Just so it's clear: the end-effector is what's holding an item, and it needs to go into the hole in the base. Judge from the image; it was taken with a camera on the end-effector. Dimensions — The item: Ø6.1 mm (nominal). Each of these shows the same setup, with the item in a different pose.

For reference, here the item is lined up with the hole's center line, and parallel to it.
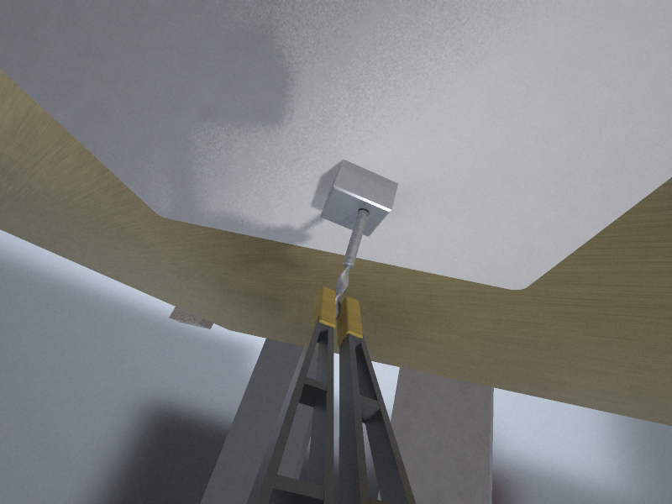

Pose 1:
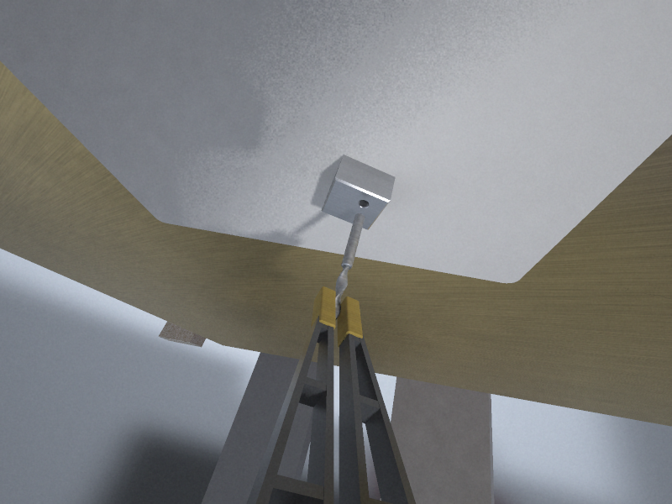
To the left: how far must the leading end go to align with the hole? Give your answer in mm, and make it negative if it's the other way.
-0.1

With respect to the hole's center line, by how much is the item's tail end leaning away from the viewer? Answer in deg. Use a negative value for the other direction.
-1

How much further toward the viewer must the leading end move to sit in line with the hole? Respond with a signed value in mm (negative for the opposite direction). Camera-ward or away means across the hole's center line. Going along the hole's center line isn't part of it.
0.2

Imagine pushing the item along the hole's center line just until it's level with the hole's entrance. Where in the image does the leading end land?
(363, 204)

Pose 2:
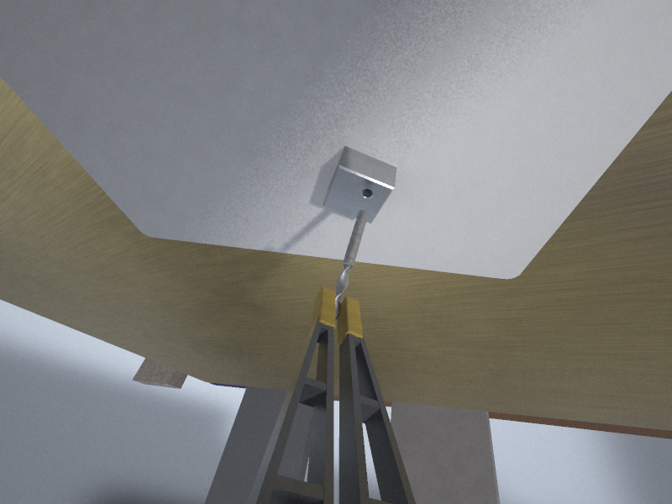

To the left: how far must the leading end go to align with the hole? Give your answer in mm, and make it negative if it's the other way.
-0.1

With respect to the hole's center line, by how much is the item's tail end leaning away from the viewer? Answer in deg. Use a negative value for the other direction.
10

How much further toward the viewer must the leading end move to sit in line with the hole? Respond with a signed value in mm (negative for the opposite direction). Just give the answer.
2.7

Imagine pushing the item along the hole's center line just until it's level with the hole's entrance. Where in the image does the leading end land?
(366, 196)

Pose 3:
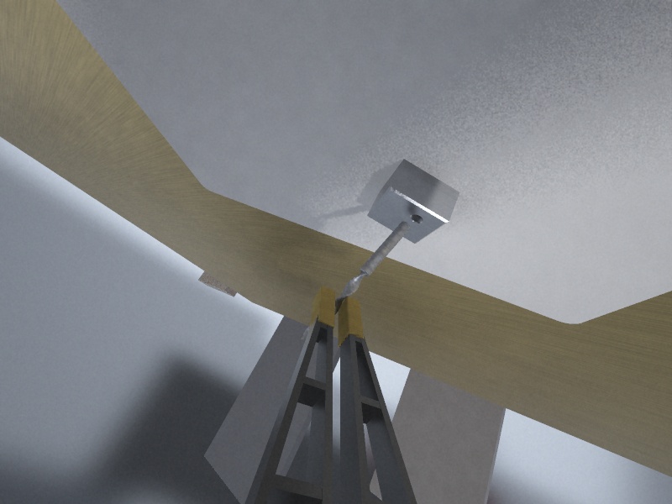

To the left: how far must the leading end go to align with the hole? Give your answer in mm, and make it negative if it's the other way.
-3.8

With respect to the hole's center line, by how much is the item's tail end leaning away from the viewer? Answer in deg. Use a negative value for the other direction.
4

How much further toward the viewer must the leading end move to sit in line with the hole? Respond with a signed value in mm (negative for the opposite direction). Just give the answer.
1.6

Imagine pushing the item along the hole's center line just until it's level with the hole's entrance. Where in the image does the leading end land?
(409, 217)

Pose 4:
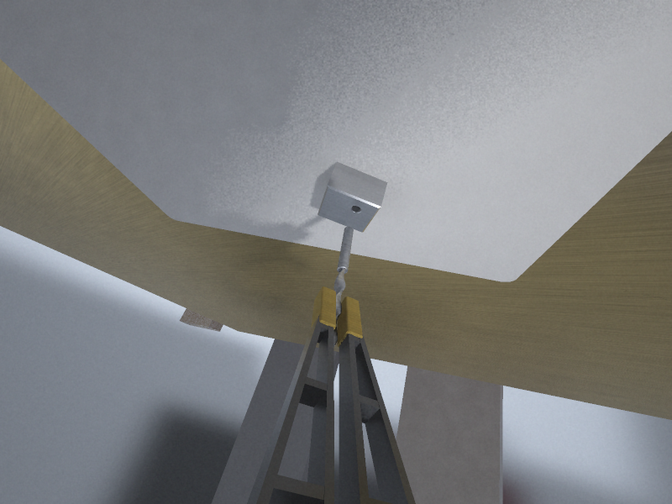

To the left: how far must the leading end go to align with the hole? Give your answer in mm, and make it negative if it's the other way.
-0.5

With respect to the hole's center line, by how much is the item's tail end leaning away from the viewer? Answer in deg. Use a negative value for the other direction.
-19

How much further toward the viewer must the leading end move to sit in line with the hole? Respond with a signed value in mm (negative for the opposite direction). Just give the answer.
5.9

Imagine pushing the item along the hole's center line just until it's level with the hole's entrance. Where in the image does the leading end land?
(353, 214)

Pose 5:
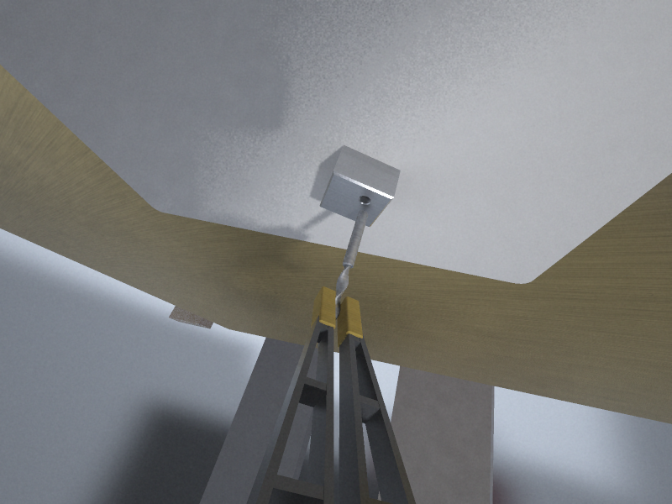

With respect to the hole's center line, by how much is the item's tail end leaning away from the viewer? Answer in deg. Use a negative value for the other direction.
0

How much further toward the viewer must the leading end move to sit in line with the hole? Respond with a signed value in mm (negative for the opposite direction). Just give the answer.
8.3

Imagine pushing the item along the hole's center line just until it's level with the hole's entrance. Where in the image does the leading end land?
(364, 209)

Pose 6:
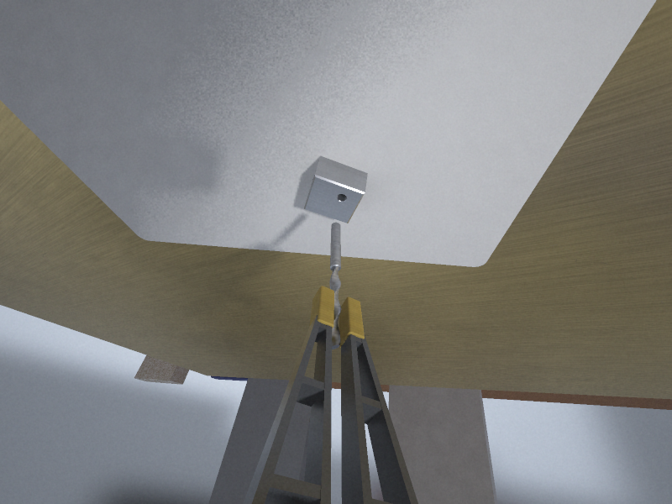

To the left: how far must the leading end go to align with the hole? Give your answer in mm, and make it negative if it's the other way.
-0.3

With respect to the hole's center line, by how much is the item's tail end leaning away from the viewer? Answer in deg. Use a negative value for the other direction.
-9

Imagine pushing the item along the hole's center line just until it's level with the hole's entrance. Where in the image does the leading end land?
(341, 197)

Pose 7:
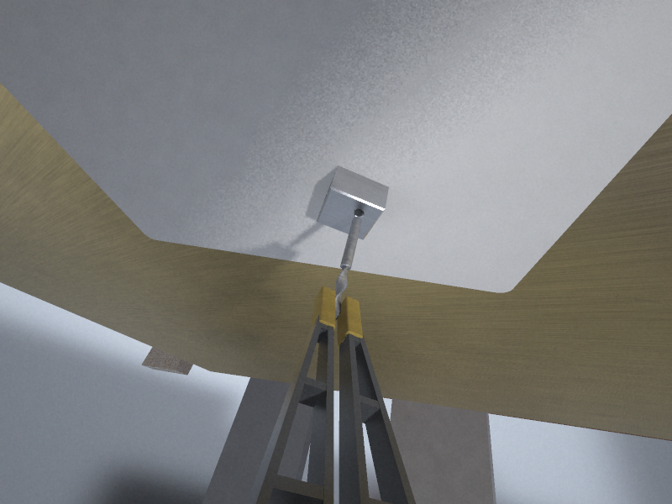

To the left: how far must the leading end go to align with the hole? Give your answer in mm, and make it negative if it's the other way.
0.2

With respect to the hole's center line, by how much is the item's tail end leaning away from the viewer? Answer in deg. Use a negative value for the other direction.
0

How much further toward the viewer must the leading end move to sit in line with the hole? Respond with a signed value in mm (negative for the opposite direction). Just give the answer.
-0.1

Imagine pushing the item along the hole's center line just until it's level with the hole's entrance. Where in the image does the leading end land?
(359, 213)
